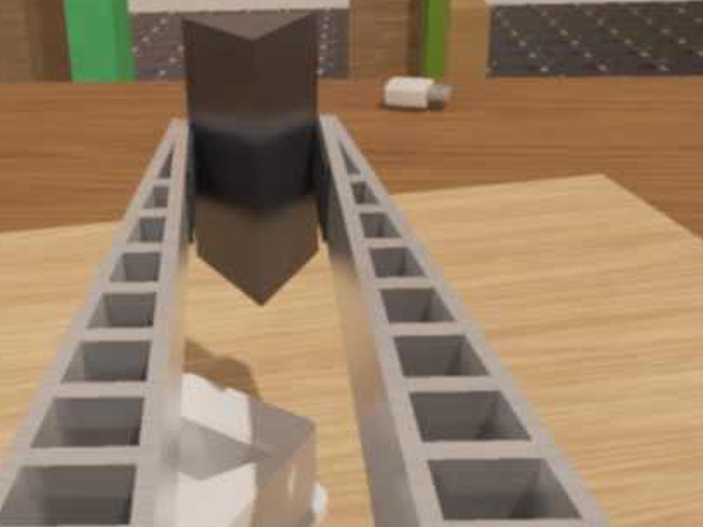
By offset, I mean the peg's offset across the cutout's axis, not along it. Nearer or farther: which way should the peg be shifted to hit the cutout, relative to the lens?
Nearer

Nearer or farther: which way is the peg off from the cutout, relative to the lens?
Farther

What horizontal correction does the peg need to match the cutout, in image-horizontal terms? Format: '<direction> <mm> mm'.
left 14.0 mm

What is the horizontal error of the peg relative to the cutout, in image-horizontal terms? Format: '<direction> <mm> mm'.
right 14.0 mm

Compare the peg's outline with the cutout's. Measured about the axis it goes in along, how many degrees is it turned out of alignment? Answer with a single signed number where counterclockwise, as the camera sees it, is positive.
+35.1 degrees
